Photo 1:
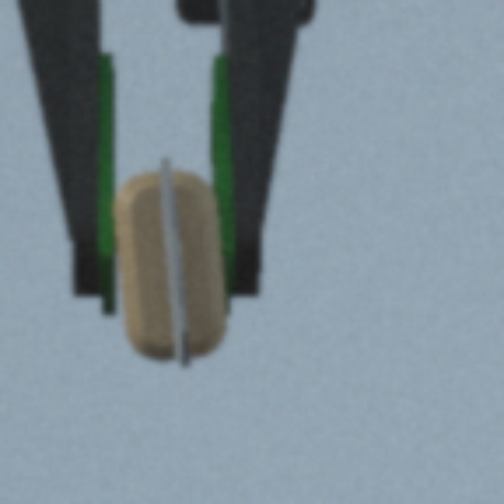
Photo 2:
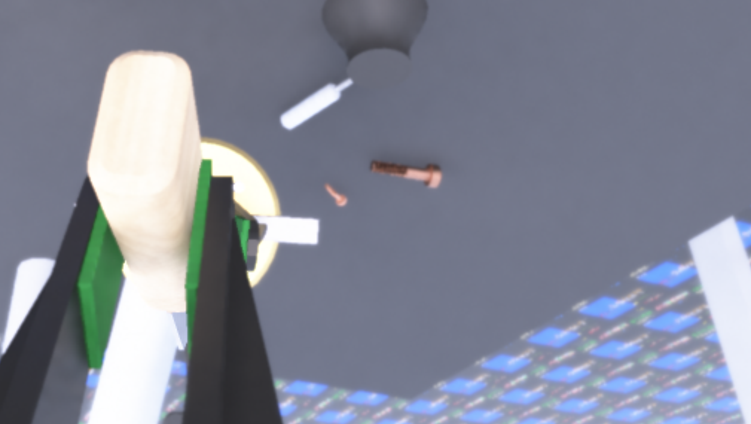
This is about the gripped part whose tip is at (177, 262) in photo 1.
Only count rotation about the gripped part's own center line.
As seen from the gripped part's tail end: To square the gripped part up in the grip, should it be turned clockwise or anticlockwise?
Anticlockwise
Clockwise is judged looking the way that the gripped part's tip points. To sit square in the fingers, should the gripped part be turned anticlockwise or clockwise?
Anticlockwise
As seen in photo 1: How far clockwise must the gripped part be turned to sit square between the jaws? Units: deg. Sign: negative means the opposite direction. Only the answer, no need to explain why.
4.8
